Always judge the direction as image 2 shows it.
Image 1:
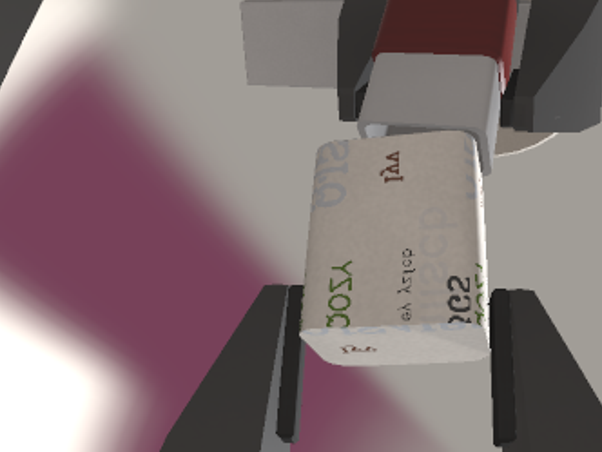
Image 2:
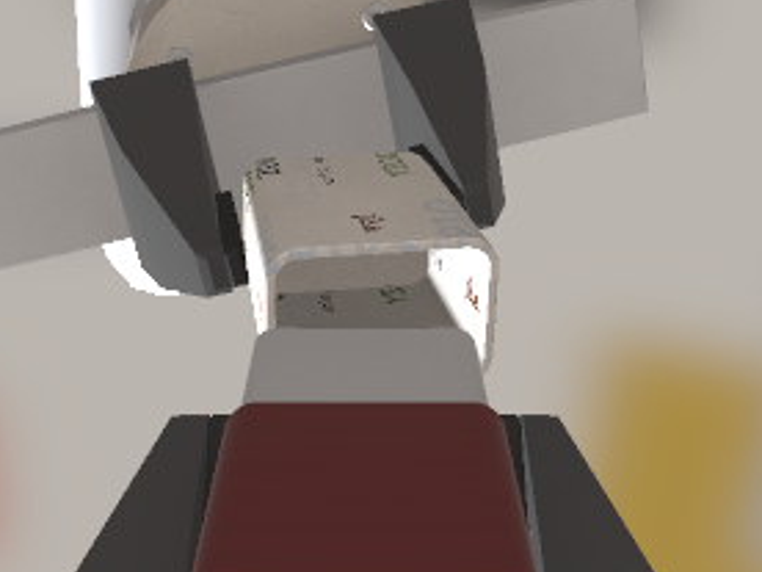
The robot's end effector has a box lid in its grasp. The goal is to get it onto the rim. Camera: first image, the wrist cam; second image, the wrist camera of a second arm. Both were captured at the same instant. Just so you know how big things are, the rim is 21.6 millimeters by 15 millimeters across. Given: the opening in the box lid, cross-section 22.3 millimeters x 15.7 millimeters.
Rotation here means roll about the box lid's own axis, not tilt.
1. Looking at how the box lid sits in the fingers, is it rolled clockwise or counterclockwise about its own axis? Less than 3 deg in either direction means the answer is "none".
clockwise
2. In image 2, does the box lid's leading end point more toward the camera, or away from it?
toward
